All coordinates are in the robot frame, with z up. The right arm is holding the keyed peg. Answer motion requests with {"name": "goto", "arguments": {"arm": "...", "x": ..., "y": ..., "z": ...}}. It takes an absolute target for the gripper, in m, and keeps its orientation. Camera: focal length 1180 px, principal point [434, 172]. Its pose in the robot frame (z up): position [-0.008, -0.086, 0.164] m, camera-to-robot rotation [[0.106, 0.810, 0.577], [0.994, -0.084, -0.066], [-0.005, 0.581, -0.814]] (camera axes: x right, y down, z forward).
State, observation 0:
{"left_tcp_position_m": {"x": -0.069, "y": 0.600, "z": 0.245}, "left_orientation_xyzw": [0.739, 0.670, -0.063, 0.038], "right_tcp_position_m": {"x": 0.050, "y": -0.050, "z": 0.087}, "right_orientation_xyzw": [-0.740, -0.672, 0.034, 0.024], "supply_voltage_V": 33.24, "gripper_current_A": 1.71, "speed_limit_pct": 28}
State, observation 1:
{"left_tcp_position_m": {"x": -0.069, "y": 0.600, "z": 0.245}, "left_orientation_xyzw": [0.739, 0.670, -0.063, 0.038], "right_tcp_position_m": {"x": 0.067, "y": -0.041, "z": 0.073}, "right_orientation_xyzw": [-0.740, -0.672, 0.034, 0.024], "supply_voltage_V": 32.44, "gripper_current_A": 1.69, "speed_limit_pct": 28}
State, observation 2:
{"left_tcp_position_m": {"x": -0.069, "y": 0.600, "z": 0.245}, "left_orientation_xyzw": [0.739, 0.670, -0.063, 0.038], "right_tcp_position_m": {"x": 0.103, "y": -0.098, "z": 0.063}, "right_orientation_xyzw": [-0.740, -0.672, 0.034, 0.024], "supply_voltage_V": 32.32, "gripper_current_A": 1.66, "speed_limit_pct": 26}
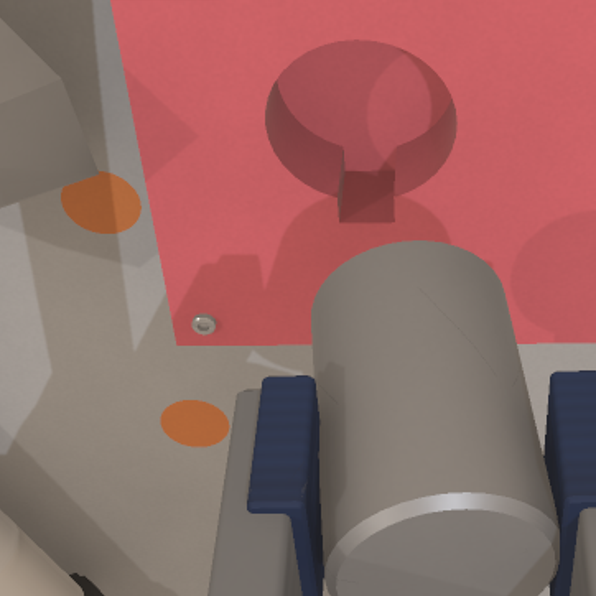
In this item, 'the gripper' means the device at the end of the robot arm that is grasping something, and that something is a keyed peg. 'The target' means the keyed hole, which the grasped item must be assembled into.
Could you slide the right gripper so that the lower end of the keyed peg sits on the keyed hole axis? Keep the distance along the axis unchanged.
{"name": "goto", "arguments": {"arm": "right", "x": 0.089, "y": -0.104, "z": 0.063}}
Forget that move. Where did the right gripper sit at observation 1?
{"x": 0.067, "y": -0.041, "z": 0.073}
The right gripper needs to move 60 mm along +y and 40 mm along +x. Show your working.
Now at {"x": 0.103, "y": -0.098, "z": 0.063}
Move by {"x": 0.040, "y": 0.060, "z": 0.000}
x: 0.103 + 0.040 = 0.143
y: -0.098 + 0.060 = -0.038
z: 0.063 + 0.000 = 0.063
=> {"name": "goto", "arguments": {"arm": "right", "x": 0.143, "y": -0.038, "z": 0.063}}
